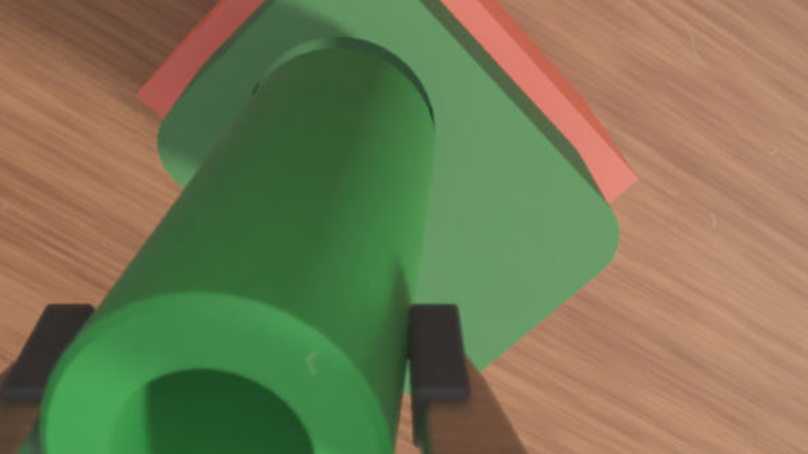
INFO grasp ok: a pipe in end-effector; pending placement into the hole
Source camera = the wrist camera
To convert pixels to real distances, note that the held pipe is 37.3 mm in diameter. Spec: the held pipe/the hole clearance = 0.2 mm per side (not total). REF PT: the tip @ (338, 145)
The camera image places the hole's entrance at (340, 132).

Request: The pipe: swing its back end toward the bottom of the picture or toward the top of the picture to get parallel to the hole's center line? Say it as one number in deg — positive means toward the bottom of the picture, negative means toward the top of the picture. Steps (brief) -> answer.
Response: Tip at (338, 145)
50 mm back along its center line: (300, 239)
If it were straight, that would be at (326, 233)
The difference has a component of 7.3 px toward the bottom of the picture
At about 6.18 px/mm, that's 7.3 / 6.18 = 1.2 mm
Its back end leans asin(1.2 / 50) = 1° that way, so its tip points toward the top of the picture
Answer: -1
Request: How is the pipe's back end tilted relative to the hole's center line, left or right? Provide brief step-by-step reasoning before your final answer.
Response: Tip at (338, 145)
50 mm back along its center line: (300, 239)
If it were straight, that would be at (326, 233)
The difference has a component of 26.0 px left
At about 6.55 px/mm, that's 26.0 / 6.55 = 4.0 mm
Its back end leans asin(4.0 / 50) = 5° that way, so its tip points right
Answer: Left
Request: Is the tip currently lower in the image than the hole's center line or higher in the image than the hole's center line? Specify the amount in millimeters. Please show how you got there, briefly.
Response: Tip at (338, 145), hole at (340, 132)
Gap along the axis ≈ 8.9 mm
Pushed straight in, it lands at (340, 133)
Its miss has a component of 0.9 px toward the bottom of the picture
Scale that way ≈ 4.93 px/mm
Offset = 0.9 / 4.93 = 0.2 mm
Answer: Lower, 0.2 mm
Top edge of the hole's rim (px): (339, 36)
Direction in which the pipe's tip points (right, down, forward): [0.09, -0.43, 0.90]
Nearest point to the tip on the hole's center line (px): (338, 144)
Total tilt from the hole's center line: 5°
